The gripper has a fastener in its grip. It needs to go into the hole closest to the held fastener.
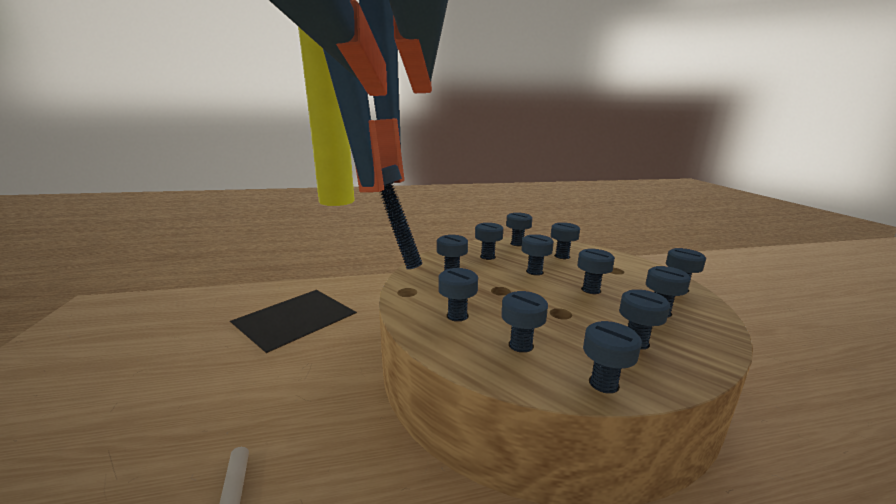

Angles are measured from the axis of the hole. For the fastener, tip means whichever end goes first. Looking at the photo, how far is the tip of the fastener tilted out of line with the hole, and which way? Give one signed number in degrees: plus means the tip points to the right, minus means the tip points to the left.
18°
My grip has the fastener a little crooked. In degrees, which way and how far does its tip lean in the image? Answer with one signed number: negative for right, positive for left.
-18°
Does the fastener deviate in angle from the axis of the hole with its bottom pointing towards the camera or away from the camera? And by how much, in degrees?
towards, 9 deg
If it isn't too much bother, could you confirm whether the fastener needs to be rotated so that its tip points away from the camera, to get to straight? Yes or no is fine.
Yes
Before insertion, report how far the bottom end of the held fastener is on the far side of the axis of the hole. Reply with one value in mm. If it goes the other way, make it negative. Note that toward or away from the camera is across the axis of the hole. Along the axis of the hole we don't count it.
5.6
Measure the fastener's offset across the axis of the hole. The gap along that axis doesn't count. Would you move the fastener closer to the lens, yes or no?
Yes
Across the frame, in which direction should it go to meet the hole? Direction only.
left
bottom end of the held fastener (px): (414, 266)
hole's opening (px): (407, 292)
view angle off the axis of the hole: 63 deg
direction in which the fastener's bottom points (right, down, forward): [0.31, 0.92, 0.23]
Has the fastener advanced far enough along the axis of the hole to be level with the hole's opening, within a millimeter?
no
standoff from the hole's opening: 16.3 mm
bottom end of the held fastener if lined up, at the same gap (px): (406, 269)
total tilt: 20 deg
